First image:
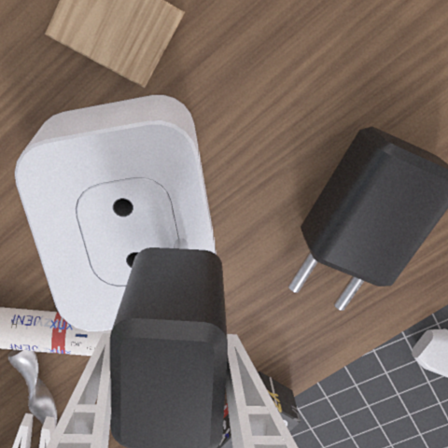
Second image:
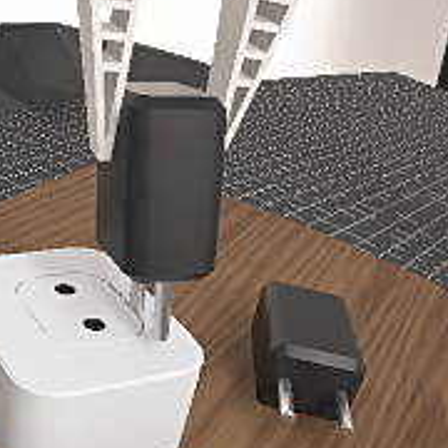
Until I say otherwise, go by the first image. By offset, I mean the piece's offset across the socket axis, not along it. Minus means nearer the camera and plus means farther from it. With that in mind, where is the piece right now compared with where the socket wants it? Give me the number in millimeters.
+11 mm
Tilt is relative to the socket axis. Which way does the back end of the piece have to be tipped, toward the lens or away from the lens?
Away from the lens
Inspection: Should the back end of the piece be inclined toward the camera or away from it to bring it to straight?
The back end should be inclined 8° away from the camera.
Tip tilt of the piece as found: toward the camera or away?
As found, the tip is tilted 8° away from the camera.
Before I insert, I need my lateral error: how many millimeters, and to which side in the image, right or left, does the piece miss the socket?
17 mm, right
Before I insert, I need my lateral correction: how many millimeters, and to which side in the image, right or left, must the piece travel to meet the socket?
17 mm, left
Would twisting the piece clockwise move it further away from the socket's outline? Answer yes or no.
Yes
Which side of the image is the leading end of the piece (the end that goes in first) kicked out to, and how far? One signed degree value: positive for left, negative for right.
-4°
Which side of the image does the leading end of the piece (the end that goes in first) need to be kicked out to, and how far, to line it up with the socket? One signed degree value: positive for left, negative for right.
4°
